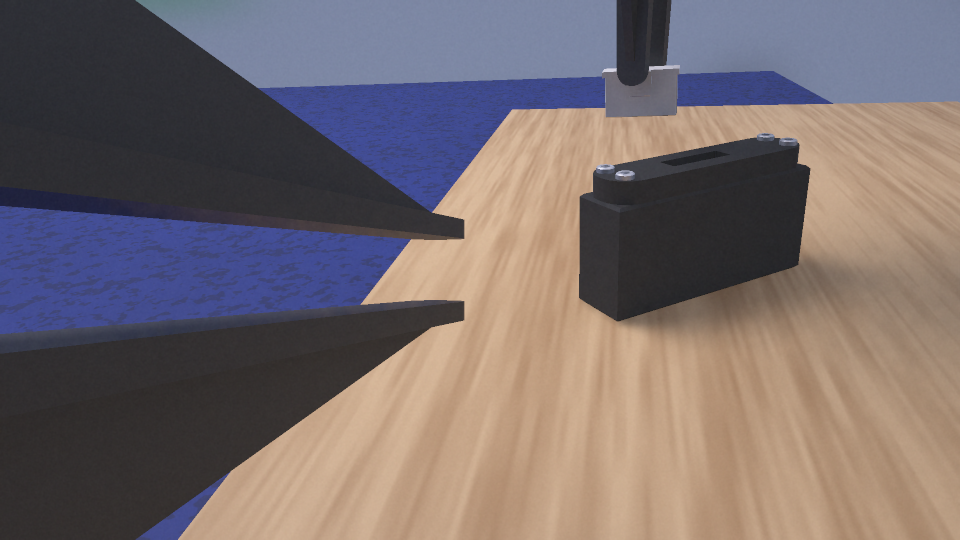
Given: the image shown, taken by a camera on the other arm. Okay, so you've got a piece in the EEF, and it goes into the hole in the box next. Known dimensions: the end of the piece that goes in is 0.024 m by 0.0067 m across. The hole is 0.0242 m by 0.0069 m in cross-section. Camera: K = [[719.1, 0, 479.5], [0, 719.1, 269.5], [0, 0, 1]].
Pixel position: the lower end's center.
(641, 114)

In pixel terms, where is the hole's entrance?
(695, 158)

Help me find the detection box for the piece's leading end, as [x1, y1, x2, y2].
[605, 111, 677, 117]

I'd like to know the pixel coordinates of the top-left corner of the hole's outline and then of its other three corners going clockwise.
(659, 162), (715, 150), (731, 154), (674, 166)

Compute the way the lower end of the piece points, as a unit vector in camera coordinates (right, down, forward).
[0.09, 0.91, 0.40]

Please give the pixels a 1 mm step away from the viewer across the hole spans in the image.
0.8

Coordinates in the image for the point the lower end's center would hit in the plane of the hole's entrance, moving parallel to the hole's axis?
(640, 144)

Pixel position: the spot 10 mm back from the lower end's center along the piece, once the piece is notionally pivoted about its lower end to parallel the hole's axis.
(642, 85)

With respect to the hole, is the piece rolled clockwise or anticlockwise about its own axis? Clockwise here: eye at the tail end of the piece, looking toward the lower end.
clockwise

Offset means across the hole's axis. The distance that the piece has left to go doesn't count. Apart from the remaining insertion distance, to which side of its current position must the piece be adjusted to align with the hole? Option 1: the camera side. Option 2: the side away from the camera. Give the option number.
1

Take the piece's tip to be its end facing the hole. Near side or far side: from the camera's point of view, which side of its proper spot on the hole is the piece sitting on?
Far side

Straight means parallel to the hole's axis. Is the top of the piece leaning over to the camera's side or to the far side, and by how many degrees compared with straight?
To the camera's side, 2 degrees.

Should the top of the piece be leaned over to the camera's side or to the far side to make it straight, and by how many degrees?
To the far side, 2 degrees.

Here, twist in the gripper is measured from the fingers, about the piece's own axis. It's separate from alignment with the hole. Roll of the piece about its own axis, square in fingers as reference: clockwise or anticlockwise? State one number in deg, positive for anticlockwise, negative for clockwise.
21
